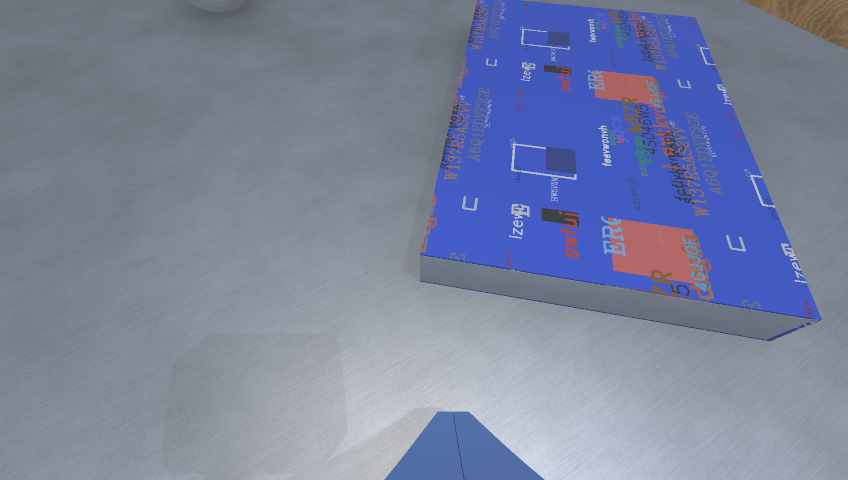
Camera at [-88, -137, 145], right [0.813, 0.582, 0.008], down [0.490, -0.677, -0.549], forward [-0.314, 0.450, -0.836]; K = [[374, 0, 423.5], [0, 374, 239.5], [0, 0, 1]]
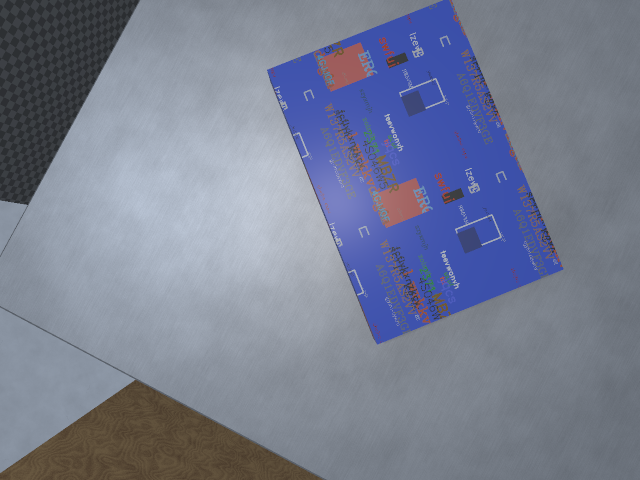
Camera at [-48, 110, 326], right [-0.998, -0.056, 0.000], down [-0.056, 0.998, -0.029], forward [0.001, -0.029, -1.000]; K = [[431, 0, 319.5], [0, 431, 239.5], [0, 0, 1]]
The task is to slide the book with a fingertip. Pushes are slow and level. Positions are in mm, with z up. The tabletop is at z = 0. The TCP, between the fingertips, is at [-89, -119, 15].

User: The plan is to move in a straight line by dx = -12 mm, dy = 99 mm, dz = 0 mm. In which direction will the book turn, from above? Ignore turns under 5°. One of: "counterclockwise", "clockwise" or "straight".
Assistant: straight

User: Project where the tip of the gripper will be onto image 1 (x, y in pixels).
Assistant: [552, 207]

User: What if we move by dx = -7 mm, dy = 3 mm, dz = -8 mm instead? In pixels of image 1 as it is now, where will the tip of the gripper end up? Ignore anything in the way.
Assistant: [437, 410]

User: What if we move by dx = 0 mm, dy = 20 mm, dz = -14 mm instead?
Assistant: [478, 384]

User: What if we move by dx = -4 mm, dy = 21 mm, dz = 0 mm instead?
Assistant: [476, 364]
